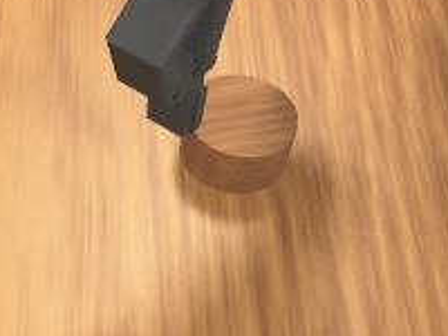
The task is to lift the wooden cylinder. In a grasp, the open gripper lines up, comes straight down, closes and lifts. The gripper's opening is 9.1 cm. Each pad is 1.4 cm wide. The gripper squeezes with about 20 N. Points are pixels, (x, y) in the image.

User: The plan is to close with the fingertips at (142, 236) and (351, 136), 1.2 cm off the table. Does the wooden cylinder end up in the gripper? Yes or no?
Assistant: No
